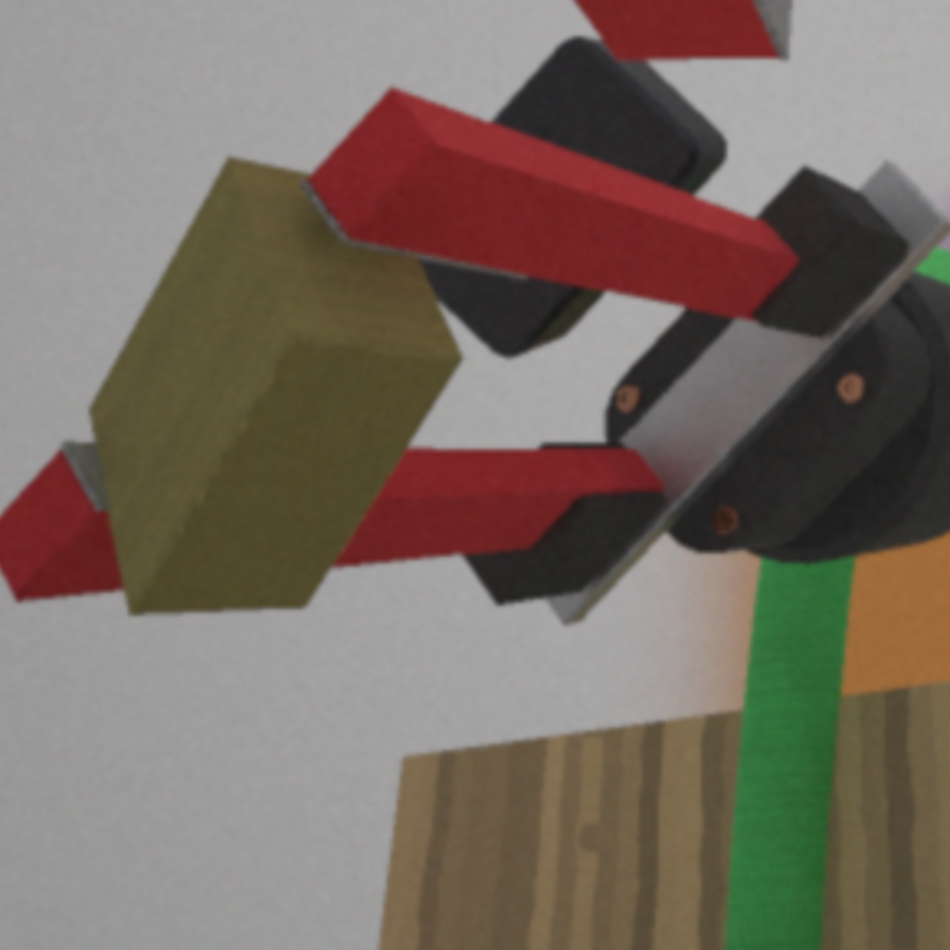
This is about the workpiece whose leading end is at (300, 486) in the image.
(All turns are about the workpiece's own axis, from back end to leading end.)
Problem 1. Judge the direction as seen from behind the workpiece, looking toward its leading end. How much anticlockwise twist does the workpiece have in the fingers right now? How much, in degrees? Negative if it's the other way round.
-12
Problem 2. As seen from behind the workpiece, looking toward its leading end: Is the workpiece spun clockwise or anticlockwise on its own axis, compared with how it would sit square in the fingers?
Clockwise
